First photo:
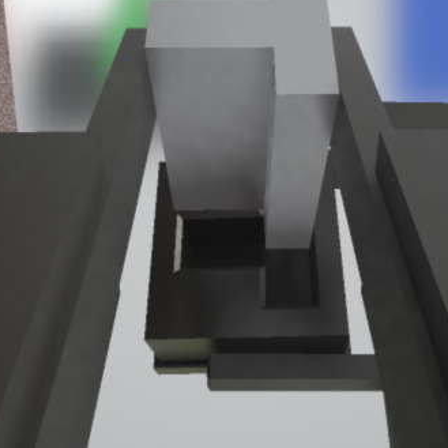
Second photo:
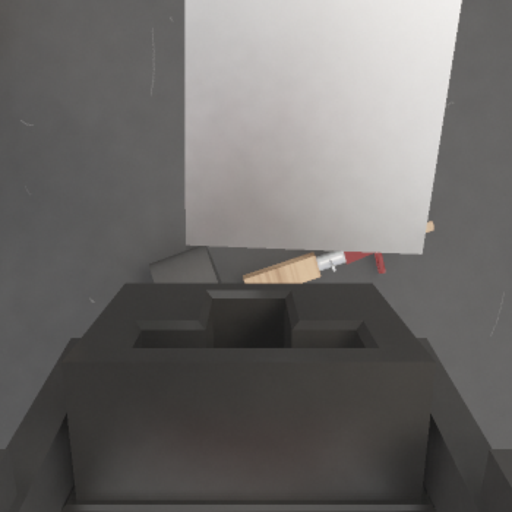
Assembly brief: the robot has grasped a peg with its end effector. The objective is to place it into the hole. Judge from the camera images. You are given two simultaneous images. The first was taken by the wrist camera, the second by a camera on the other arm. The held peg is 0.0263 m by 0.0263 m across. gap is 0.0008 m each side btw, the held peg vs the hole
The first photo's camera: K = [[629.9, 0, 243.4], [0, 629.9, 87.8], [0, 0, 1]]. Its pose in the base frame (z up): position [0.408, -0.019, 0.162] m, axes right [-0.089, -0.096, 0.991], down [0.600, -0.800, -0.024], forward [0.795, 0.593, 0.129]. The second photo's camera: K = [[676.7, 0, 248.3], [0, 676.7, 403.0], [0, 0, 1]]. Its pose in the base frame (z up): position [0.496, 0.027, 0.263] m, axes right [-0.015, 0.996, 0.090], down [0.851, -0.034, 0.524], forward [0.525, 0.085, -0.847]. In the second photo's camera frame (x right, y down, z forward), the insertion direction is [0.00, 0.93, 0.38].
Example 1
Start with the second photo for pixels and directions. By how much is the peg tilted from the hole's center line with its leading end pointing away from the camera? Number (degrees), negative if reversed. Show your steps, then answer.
If it were straight, the peg would be seen about 83° from end-on
It's seen about 78° from end-on
Its tail end leans 83 - 78 = 5° closer to the camera, so its leading end points farther from the camera
Answer: 5
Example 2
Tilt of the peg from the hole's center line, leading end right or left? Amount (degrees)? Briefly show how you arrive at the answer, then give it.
Leading end at [296, 224]
20 mm back along its center line: [308, 48]
If it were straight, that would be at [300, 49]
The difference has a component of 7.3 px right
At about 8.65 px/mm, that's 7.3 / 8.65 = 0.8 mm
Its tail end leans asin(0.8 / 20) = 2° that way, so its leading end points left
Answer: left, 2°
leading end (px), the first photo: [240, 188]
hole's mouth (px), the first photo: [244, 239]
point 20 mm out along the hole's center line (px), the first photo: [236, 197]
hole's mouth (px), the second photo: [248, 314]
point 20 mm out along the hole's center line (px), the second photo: [248, 156]
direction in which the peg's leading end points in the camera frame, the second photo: [-0.04, 0.89, 0.45]
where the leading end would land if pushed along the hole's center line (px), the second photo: [294, 314]
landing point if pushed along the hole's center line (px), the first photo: [244, 213]
